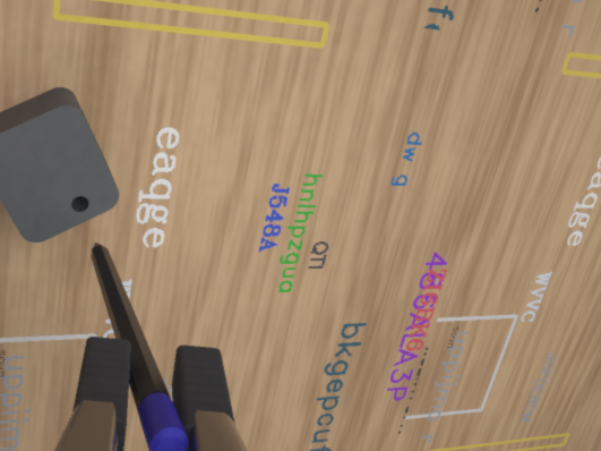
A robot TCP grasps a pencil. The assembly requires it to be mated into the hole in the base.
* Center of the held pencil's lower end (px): (95, 243)
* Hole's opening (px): (80, 204)
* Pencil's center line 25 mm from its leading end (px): (102, 262)
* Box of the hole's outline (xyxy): [71, 196, 88, 212]
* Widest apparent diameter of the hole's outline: 18 px
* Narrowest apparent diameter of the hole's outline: 16 px
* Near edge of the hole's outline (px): (78, 196)
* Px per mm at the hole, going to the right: 2.2
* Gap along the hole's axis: 25 mm
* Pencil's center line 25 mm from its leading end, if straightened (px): (104, 276)
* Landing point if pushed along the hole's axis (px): (88, 215)
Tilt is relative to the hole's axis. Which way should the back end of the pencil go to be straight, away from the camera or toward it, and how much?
Away from the camera, 14 degrees.
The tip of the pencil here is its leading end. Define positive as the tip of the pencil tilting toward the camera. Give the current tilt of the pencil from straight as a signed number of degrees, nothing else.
-14
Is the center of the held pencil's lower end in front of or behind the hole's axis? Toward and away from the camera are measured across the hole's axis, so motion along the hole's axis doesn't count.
Behind
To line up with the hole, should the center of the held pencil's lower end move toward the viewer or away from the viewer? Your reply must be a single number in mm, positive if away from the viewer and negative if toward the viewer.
-7
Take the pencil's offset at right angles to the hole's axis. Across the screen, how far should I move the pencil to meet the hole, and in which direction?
2 mm to the left
